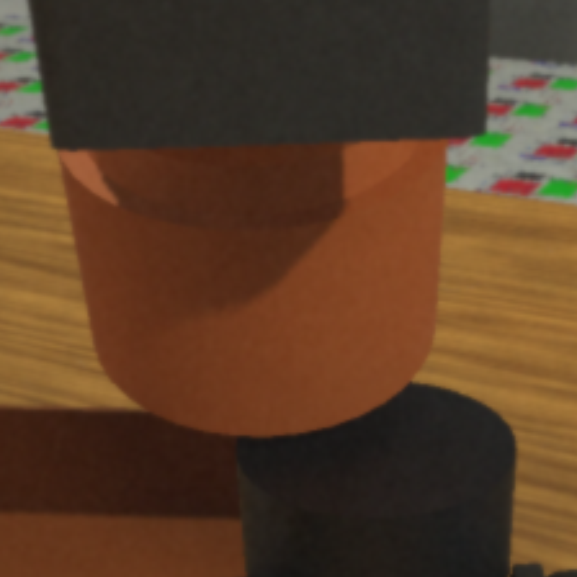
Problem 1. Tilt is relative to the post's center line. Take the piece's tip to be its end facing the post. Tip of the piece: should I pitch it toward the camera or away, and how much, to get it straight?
Toward, 14.0°

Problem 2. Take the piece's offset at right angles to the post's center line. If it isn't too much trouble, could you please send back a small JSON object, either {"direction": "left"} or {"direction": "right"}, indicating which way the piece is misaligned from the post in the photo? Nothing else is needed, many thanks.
{"direction": "left"}

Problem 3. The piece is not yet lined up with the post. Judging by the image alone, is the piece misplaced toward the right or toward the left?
Toward the left

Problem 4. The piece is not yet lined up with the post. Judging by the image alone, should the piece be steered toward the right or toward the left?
Toward the right

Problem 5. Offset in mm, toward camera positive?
-9.2 mm

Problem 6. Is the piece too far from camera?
Yes

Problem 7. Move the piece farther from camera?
No
